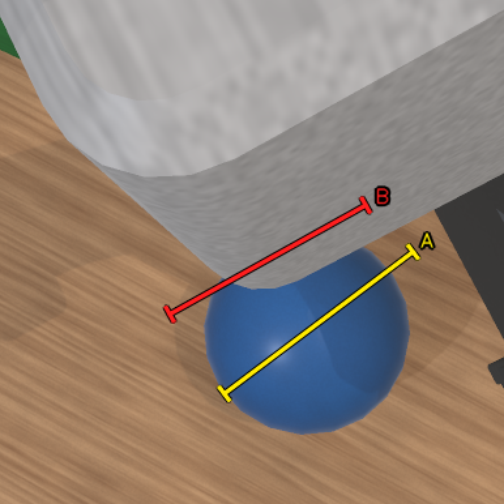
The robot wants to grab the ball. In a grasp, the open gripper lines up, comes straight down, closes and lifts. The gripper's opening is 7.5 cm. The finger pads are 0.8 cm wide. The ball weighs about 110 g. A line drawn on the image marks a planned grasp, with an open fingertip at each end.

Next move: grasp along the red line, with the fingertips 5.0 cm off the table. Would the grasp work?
No
